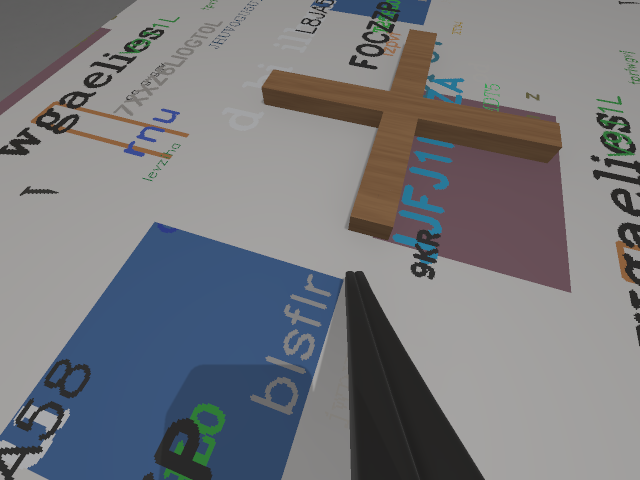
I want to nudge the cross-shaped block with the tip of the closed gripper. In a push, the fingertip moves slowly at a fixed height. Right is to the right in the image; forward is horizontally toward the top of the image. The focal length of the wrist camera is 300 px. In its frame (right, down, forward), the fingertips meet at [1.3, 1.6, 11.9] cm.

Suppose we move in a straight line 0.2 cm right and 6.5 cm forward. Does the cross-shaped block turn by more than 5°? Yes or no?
Yes

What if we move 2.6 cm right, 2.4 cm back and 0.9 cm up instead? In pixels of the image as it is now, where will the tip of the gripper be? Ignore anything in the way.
[439, 338]

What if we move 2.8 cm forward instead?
[350, 220]

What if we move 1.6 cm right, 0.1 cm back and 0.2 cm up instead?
[396, 280]

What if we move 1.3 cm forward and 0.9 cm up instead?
[354, 239]

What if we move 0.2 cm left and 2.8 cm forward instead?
[346, 221]

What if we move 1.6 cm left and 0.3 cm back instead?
[312, 287]
